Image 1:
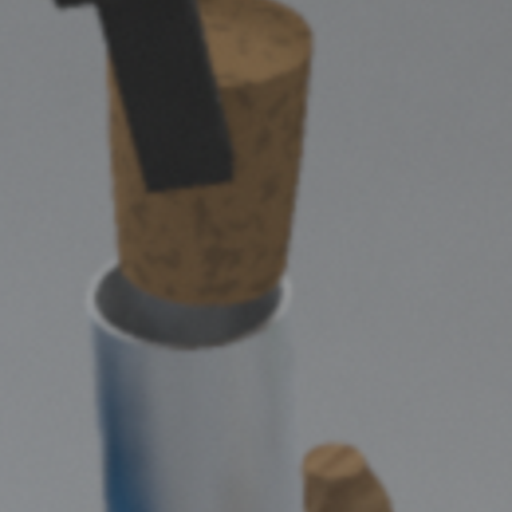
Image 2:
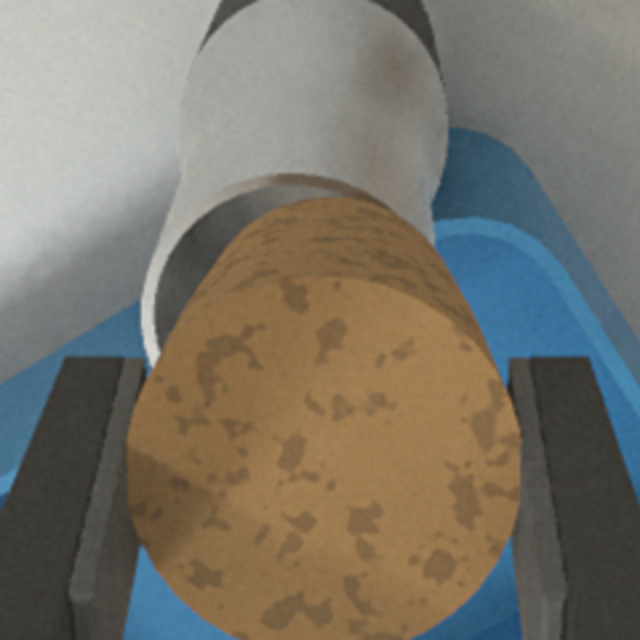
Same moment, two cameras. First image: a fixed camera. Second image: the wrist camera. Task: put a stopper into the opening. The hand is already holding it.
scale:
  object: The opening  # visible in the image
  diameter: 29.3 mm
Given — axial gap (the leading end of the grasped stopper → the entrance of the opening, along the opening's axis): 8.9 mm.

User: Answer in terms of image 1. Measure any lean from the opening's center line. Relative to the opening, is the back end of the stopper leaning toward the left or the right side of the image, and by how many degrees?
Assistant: Toward the right side, 5 degrees
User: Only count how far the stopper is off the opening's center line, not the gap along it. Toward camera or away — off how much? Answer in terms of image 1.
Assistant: 4.5 mm toward the camera.
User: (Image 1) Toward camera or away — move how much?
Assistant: 4.5 mm away from the camera.
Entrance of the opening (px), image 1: (188, 294)
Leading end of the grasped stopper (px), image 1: (201, 260)
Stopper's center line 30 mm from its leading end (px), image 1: (207, 91)
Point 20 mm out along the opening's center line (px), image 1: (180, 183)
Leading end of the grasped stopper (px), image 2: (330, 323)
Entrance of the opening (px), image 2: (292, 318)
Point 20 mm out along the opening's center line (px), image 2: (283, 395)
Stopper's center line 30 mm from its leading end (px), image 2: (326, 427)
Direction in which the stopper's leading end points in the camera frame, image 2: [-0.01, -0.15, 0.99]
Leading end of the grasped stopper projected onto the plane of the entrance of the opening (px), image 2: (332, 292)
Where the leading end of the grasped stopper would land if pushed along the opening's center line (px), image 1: (205, 308)
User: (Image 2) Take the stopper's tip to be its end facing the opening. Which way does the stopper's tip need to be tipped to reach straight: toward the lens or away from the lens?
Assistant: Toward the lens, by 5°.
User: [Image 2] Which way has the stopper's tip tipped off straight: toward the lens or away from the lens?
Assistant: Away from the lens, by 5°.
